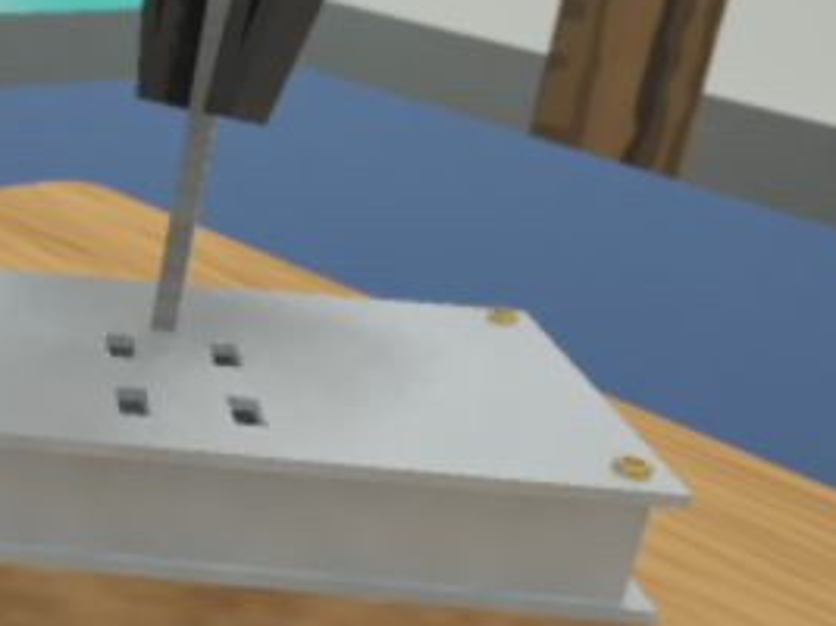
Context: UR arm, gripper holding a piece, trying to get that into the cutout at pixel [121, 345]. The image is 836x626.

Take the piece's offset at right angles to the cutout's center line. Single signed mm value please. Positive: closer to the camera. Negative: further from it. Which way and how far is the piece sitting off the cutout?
-4.5
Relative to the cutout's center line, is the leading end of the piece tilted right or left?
left
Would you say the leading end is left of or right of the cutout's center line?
right
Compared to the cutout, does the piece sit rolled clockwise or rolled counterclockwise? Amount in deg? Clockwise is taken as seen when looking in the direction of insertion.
clockwise, 10.8°
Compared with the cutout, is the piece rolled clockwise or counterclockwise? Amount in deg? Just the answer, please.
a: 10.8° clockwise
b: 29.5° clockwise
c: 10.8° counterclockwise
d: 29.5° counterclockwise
a
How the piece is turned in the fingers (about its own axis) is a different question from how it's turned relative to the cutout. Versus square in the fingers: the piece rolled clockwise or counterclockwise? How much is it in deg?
counterclockwise, 20.6°
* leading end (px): [164, 323]
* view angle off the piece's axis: 72.9°
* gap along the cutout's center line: 2.8 mm
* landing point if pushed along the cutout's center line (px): [161, 340]
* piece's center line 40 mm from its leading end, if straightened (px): [202, 64]
